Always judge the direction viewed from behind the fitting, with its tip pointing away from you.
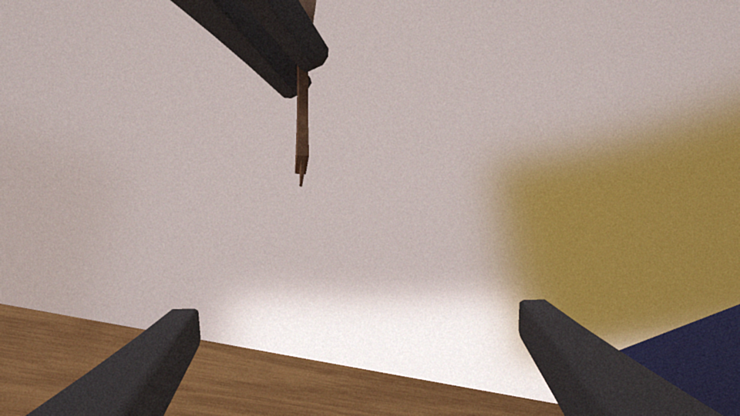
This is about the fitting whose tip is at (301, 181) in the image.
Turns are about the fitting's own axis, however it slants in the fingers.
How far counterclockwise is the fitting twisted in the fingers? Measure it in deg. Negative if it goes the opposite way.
-16.2
